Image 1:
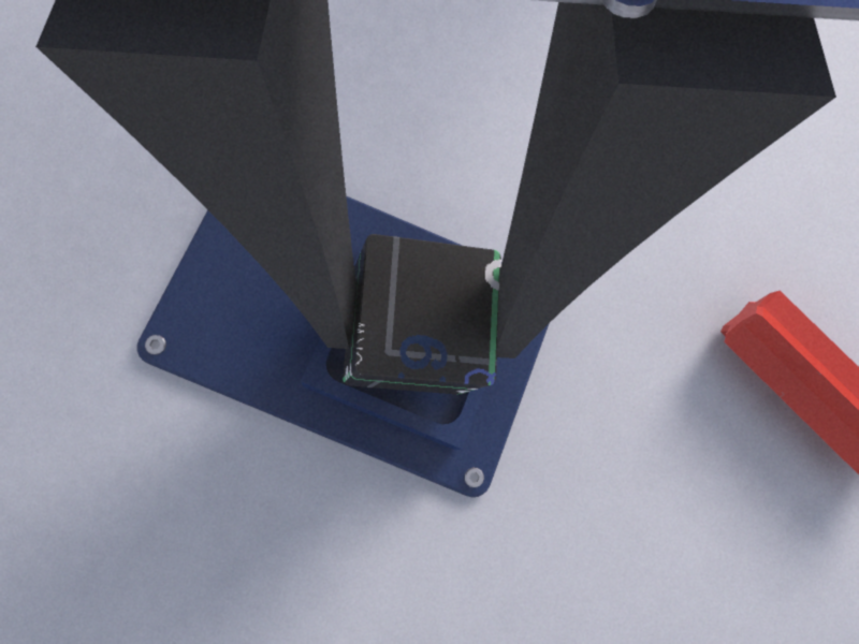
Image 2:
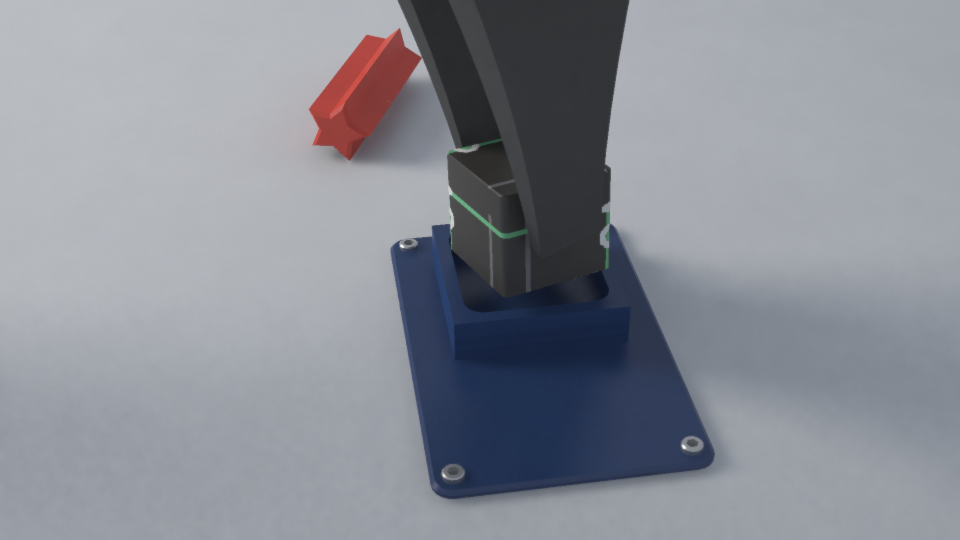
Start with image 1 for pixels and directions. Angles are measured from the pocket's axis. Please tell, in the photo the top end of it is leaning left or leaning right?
right

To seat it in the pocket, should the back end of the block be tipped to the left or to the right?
left

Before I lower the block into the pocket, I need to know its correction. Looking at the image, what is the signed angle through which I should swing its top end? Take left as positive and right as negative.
6°

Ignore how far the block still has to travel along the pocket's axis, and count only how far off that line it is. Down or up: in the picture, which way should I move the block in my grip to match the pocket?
down

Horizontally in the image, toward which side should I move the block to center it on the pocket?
The right.

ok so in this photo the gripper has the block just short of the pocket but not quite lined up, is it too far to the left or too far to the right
too far to the left

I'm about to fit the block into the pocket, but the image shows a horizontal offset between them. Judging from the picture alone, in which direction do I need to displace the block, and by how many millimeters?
Right, 2 mm.

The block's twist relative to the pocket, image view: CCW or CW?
CCW

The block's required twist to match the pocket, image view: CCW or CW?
CW

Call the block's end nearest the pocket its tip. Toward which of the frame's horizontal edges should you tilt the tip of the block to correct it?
Toward the bottom edge
